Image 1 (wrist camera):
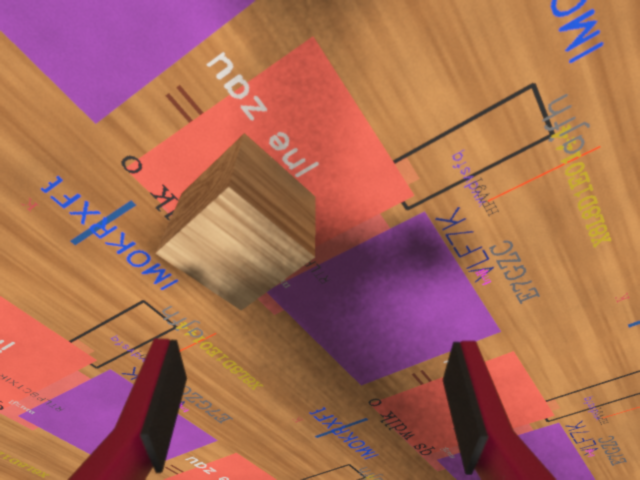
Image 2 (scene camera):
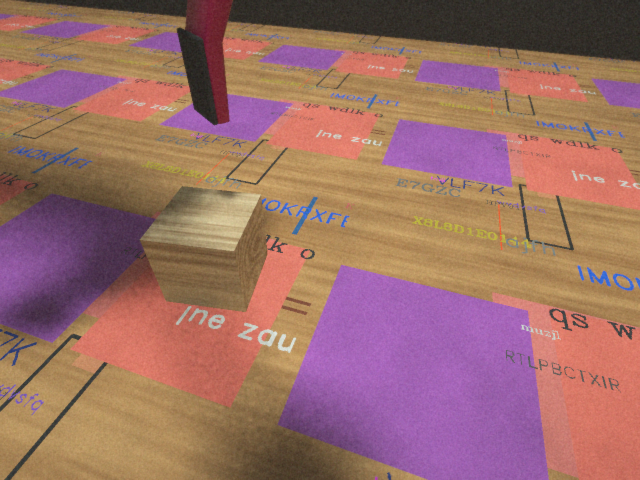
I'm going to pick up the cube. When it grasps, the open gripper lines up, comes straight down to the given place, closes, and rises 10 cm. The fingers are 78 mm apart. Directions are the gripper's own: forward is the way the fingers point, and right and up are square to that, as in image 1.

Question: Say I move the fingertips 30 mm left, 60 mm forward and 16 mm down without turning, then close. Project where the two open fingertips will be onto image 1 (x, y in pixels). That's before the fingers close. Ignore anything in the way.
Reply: (151, 265) and (338, 267)

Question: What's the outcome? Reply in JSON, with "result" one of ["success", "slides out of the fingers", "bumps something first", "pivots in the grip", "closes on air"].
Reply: {"result": "slides out of the fingers"}
